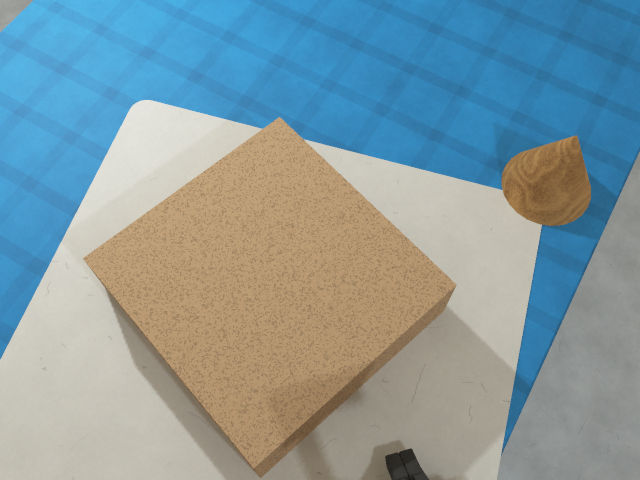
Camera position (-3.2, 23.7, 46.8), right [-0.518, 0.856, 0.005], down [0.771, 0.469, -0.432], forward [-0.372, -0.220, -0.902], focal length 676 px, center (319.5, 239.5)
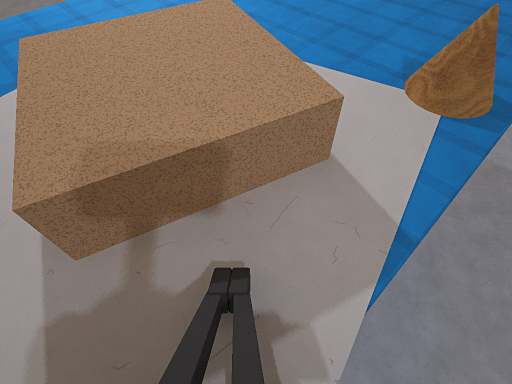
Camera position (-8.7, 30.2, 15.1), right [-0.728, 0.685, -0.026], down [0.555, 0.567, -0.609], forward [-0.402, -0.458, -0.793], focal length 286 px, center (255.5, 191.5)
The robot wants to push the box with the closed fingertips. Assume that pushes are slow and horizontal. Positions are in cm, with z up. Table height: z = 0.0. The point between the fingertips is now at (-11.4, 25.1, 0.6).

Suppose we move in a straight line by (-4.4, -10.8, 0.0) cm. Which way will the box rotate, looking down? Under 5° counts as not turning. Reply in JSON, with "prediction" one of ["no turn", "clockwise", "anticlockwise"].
{"prediction": "no turn"}

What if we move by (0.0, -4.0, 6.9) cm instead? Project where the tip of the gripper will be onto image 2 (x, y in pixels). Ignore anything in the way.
(150, 140)

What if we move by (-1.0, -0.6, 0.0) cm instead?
(239, 256)
